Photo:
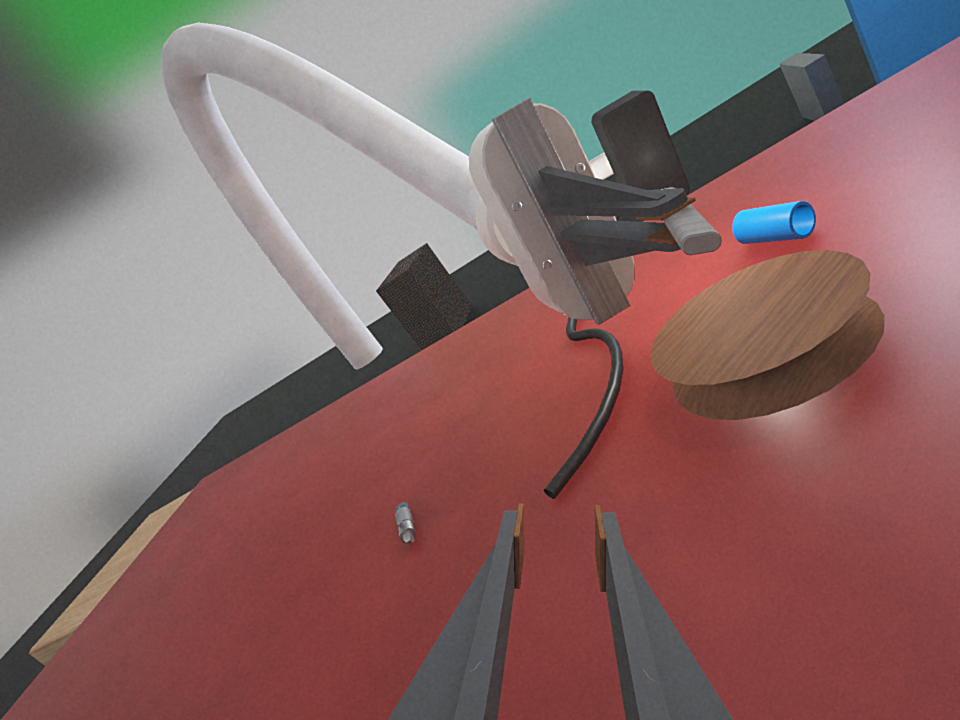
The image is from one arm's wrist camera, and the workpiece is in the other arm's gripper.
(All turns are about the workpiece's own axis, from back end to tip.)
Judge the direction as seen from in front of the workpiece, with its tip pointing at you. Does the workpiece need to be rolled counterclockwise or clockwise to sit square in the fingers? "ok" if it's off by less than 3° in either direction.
Counterclockwise
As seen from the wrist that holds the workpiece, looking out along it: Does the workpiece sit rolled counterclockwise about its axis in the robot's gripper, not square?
Yes
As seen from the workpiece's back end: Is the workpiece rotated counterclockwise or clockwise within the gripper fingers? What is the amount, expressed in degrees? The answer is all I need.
Counterclockwise, 17°
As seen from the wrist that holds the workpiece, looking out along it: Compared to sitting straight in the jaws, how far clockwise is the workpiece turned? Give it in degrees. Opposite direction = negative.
-17
